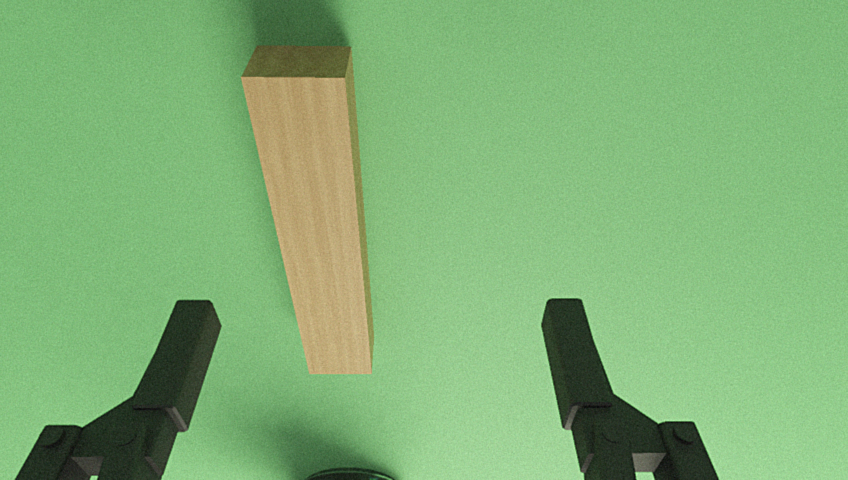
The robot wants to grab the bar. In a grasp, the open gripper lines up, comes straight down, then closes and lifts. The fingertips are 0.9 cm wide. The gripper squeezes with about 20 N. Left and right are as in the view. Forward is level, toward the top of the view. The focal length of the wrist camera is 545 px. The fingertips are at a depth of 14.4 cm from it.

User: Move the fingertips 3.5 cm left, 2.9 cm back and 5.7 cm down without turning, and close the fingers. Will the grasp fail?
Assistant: No.

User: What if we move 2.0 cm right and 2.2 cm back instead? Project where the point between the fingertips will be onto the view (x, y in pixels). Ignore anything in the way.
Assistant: [453, 360]

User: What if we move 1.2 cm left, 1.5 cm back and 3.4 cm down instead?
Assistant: [352, 259]
